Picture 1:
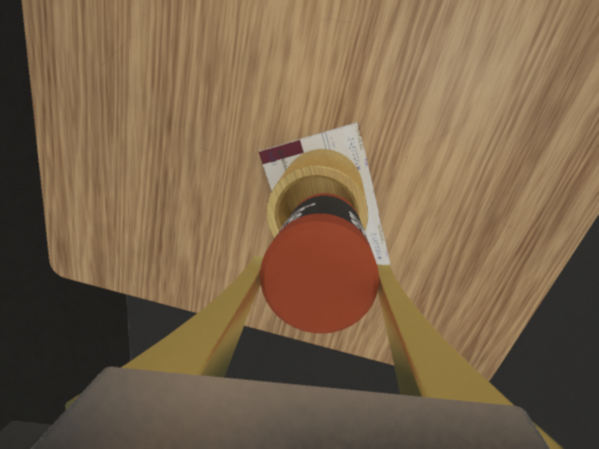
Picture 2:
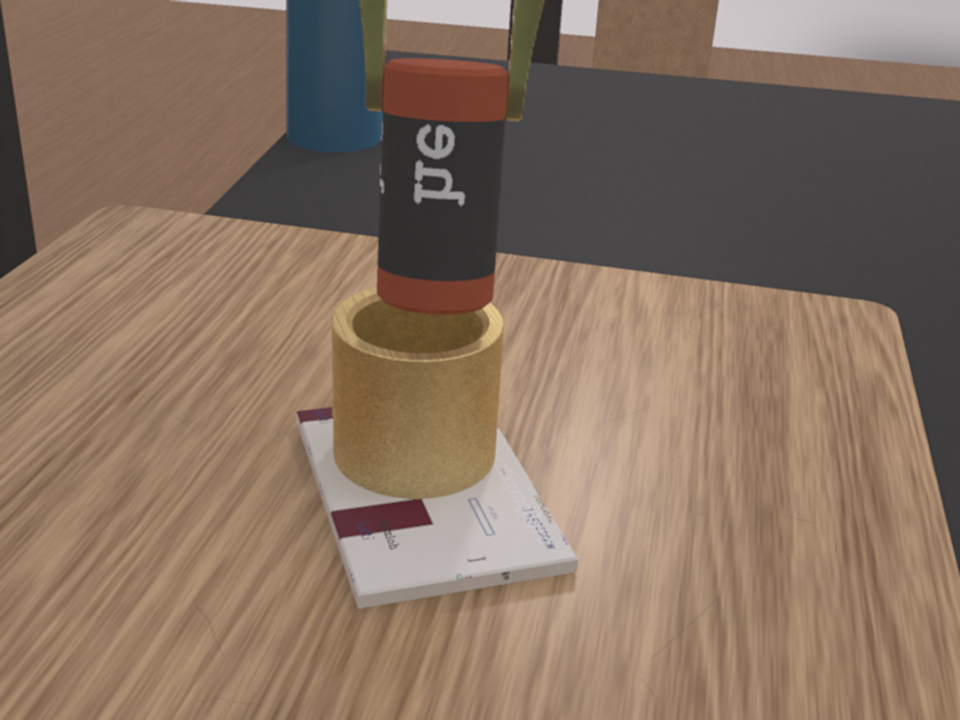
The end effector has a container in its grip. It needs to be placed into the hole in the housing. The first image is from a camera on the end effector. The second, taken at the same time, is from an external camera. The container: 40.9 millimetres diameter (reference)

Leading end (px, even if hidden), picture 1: (324, 228)
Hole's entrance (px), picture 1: (316, 216)
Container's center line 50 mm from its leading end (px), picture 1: (321, 254)
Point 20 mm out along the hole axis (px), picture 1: (313, 230)
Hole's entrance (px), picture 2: (418, 319)
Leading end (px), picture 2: (434, 299)
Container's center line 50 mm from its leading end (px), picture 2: (442, 156)
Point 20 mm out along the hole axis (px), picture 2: (419, 267)
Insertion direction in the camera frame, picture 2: [-0.05, 0.88, 0.48]
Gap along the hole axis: 9.5 mm
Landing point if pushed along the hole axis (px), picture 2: (433, 323)
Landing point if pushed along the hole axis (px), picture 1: (325, 221)

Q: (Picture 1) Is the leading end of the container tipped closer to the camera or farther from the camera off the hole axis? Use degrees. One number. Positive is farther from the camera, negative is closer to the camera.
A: 10

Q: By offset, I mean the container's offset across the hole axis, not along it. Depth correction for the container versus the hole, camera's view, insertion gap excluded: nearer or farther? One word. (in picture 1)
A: nearer

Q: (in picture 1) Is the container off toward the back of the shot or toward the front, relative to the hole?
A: Toward the back

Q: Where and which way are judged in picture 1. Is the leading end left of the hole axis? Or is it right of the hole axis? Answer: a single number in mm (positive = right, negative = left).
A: 6.0

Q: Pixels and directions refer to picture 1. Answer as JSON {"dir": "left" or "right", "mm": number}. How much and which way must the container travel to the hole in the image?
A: {"dir": "left", "mm": 6.0}

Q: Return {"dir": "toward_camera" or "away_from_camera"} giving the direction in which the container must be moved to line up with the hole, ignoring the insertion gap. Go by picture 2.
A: {"dir": "away_from_camera"}

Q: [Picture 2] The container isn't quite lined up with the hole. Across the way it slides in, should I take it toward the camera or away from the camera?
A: away

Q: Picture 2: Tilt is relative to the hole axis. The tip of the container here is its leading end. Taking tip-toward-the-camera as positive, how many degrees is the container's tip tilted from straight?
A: 10 degrees

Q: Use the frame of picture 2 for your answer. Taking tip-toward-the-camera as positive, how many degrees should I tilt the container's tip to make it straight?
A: -10 degrees
